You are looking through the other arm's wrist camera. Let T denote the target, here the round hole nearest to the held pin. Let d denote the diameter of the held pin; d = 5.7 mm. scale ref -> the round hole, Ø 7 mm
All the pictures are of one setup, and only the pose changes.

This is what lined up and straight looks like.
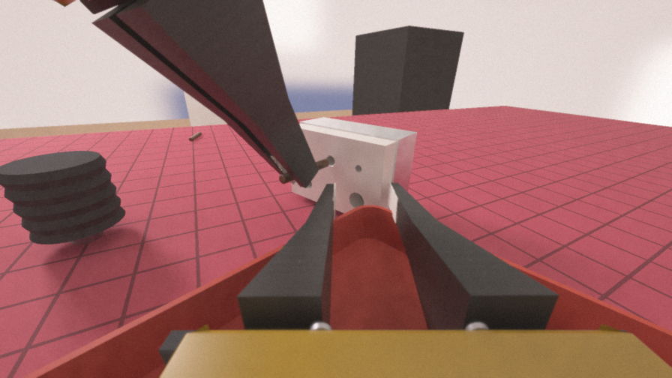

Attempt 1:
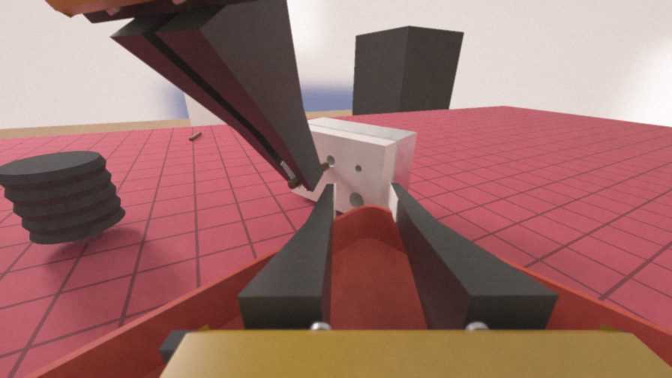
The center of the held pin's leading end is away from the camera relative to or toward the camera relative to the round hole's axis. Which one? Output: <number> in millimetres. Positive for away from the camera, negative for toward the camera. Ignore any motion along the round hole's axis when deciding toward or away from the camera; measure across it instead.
+4.6
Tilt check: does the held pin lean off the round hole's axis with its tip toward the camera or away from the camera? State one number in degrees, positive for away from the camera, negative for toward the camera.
+7
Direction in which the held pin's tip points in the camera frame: [0.50, -0.36, 0.79]
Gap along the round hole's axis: 0.5 mm

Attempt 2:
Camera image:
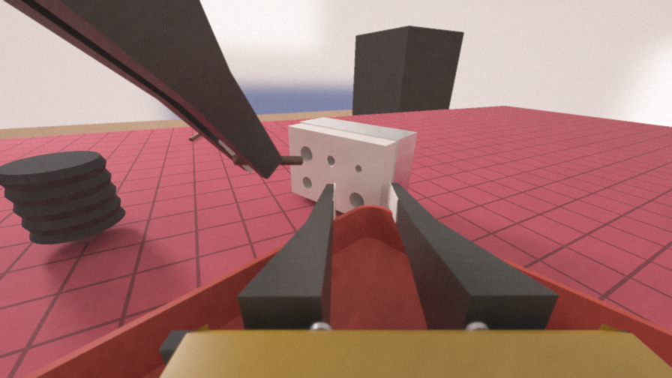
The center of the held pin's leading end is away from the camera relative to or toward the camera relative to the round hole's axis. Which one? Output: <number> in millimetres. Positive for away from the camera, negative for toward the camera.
-2.7
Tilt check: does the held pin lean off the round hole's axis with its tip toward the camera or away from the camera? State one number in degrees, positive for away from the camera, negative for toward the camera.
-11
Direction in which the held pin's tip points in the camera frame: [0.81, -0.05, 0.58]
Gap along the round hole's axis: 26.5 mm

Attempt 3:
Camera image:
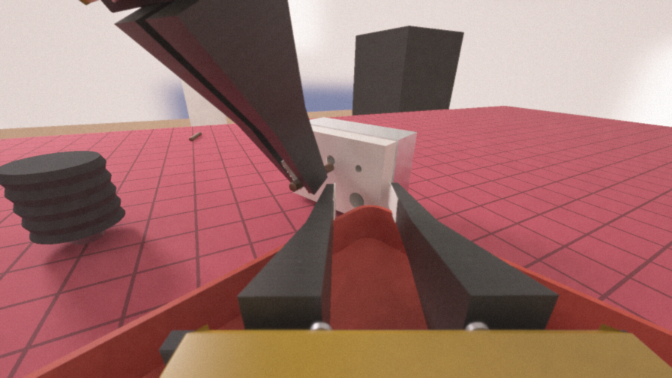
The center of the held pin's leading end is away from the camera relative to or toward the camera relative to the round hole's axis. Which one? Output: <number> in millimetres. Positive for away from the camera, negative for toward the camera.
-1.0
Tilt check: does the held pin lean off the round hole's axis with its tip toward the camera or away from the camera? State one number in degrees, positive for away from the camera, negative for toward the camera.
+3
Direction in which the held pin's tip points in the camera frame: [0.55, -0.37, 0.75]
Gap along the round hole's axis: 2.4 mm

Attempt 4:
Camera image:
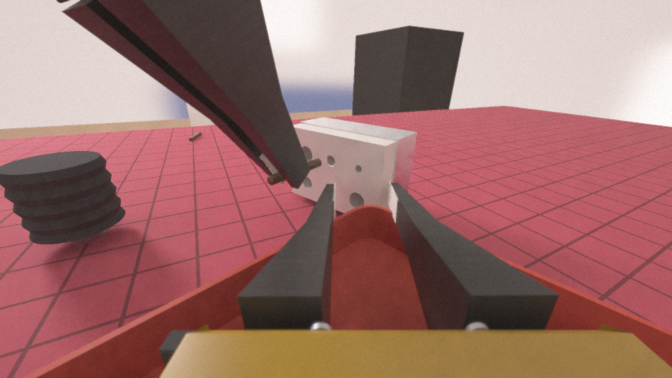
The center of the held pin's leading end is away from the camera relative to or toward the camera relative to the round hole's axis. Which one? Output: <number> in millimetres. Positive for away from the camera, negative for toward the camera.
+0.1
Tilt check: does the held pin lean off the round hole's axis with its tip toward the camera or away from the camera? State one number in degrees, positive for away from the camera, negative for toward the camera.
-3
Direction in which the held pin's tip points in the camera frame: [0.66, -0.34, 0.67]
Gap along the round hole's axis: 10.4 mm

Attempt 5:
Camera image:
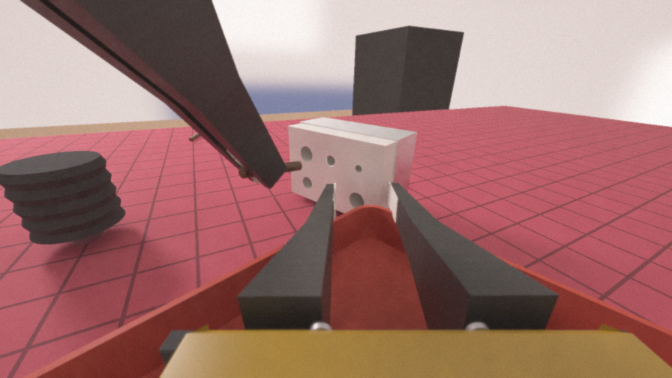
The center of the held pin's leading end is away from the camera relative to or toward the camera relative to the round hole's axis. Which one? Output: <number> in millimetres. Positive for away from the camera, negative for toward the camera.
-2.1
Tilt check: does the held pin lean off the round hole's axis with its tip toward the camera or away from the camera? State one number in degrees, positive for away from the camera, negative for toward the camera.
+5
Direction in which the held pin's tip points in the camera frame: [0.60, -0.16, 0.79]
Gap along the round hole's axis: 29.0 mm

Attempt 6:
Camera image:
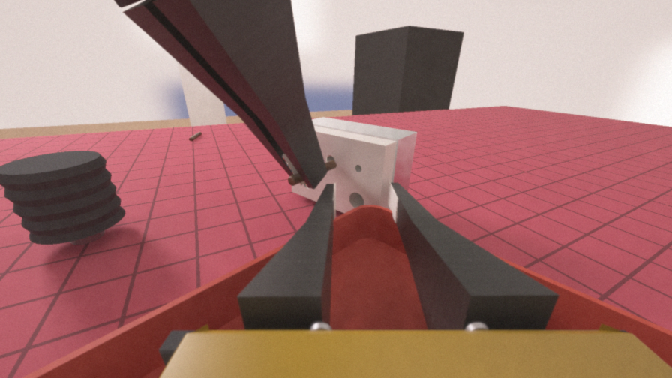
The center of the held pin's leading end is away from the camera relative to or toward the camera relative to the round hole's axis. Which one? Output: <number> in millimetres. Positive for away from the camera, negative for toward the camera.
-2.7
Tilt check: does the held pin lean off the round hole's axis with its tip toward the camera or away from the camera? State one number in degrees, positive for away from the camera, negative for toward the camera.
0
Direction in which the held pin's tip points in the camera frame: [0.62, -0.32, 0.72]
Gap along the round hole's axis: 1.0 mm

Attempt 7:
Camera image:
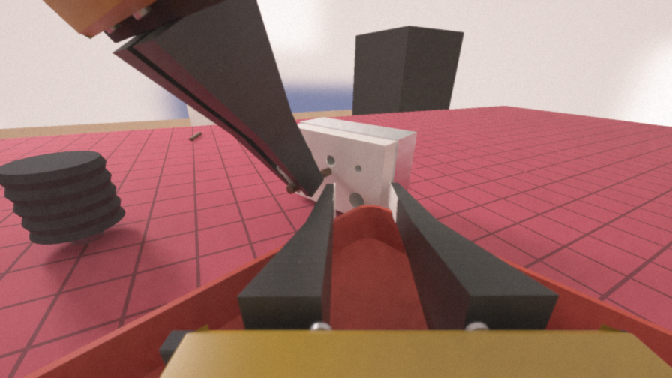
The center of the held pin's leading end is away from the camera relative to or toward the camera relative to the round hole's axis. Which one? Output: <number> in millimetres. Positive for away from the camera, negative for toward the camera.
+4.1
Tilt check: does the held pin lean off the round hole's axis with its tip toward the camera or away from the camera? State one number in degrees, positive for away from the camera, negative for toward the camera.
+2
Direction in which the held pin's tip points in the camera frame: [0.58, -0.33, 0.74]
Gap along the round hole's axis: 0.6 mm
